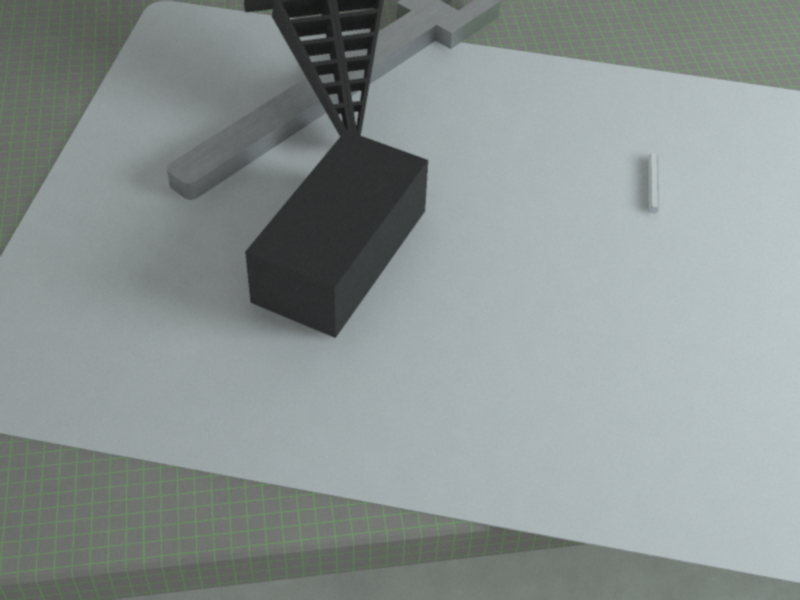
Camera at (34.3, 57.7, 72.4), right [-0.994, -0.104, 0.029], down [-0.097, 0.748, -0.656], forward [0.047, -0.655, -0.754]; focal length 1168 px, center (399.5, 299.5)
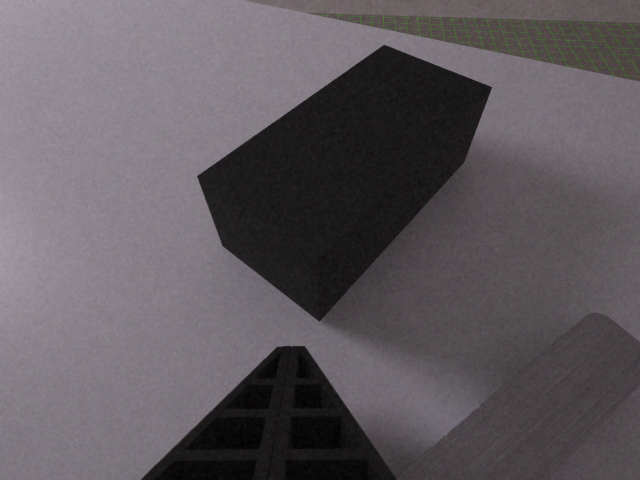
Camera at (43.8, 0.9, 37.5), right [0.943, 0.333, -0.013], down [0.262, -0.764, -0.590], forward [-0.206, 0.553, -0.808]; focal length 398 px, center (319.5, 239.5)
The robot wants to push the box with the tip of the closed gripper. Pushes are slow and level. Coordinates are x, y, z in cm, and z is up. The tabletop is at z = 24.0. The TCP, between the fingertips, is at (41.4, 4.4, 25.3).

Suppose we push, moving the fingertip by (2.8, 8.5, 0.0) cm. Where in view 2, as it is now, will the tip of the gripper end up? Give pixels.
(430, 194)

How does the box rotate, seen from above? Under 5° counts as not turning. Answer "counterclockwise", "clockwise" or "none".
none
